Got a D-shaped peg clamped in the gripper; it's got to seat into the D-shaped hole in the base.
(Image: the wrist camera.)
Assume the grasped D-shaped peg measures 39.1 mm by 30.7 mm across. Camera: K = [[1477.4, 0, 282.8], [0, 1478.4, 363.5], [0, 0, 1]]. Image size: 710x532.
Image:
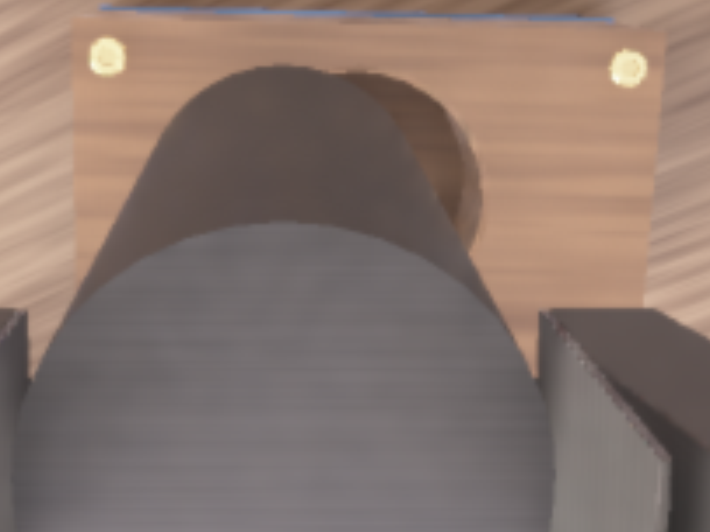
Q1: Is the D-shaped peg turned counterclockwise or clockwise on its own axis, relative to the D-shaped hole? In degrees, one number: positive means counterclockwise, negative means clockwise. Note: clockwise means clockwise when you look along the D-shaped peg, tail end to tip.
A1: 1.2
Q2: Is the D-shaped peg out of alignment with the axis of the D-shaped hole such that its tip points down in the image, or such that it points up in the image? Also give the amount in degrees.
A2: 2.2 deg up
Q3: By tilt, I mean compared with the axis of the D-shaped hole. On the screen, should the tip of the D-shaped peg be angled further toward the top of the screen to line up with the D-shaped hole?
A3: No
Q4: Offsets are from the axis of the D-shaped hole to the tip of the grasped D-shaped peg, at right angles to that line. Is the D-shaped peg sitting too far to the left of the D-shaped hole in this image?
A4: Yes
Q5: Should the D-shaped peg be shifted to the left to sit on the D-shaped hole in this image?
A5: No
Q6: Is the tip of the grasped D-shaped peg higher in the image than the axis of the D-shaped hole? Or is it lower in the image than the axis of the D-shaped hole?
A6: Higher
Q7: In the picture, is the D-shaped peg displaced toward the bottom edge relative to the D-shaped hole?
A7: No
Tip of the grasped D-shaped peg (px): (282, 206)
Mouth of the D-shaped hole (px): (355, 202)
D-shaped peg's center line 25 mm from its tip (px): (282, 245)
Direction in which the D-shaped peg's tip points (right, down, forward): [0.00, -0.29, 0.96]
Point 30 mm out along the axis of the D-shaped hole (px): (366, 236)
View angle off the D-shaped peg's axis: 11.0 deg
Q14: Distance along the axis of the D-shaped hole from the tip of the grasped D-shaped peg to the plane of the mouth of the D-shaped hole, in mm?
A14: Can't tell exactly from nearly end-on: about 1 to 24 mm. A look from the side would help.
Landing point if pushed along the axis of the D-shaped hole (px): (282, 186)
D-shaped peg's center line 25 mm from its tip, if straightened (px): (282, 237)
